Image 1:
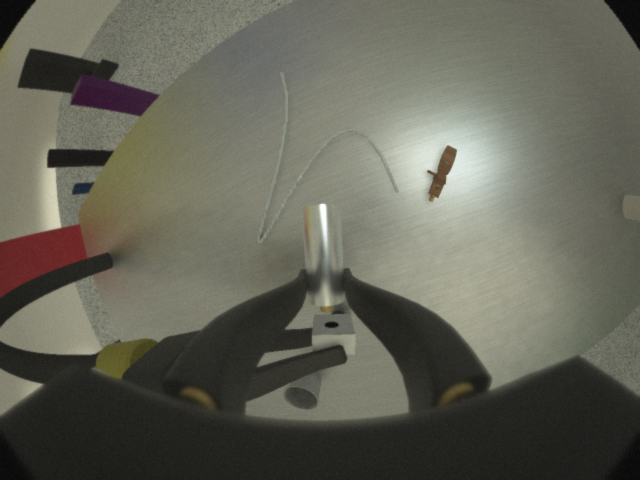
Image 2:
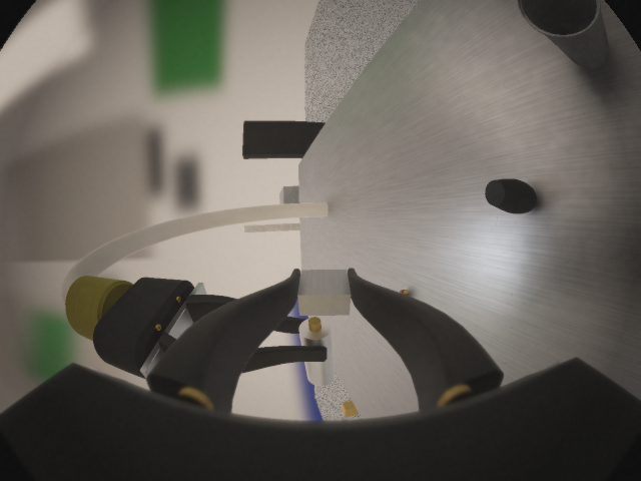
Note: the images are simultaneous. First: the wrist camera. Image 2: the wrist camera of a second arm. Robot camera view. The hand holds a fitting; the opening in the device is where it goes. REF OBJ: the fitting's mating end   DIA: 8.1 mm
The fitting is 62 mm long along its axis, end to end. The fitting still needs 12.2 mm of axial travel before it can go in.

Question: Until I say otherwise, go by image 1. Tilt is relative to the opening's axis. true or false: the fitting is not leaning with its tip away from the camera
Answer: true
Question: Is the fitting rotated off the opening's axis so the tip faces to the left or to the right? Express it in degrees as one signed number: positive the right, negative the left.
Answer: 2
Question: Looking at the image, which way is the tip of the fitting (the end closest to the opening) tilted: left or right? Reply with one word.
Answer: right
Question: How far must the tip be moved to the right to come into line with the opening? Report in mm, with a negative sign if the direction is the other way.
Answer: 3
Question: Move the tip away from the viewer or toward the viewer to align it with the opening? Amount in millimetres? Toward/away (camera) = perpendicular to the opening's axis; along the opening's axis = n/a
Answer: 4 mm away
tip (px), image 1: [327, 310]
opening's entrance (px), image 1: [331, 324]
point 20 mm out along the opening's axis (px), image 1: [331, 295]
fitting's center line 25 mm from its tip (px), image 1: [324, 269]
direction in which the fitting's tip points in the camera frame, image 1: [0.06, 1.00, 0.06]
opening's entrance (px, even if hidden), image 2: [320, 303]
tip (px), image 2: [314, 320]
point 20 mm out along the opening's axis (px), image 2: [320, 325]
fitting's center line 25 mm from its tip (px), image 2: [317, 346]
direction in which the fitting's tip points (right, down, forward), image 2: [-0.07, -0.92, -0.37]
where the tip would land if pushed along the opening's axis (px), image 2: [313, 306]
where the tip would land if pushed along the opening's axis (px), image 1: [327, 327]
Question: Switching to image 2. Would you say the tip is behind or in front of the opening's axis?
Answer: in front
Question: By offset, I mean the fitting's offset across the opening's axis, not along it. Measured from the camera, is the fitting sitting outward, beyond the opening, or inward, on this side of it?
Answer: Inward
